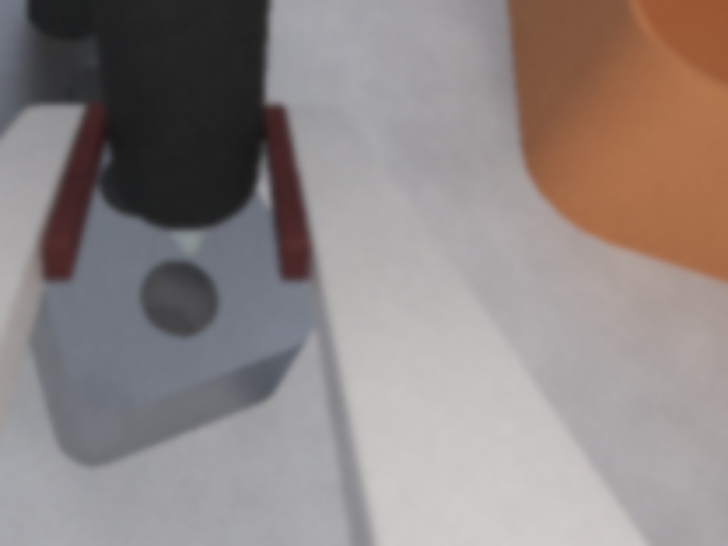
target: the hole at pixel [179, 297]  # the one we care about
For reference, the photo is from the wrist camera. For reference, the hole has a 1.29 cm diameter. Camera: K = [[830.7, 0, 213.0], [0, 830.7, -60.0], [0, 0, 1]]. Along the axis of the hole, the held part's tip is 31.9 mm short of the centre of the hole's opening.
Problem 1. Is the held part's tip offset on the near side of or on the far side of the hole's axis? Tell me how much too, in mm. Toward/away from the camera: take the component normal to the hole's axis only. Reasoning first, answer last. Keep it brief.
Leading end at (189, 244), hole at (179, 297)
Gap along the axis ≈ 31.9 mm
Pushed straight in, it lands at (147, 357)
Its miss has a component of 68.0 px to the near side
Scale that way ≈ 6.22 px/mm
Offset = 68.0 / 6.22 = 10.9 mm
Final answer: 10.9 mm to the near side
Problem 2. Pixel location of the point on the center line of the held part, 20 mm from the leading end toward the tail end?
(186, 146)
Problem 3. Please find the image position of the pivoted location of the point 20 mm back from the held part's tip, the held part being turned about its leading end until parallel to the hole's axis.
(224, 150)
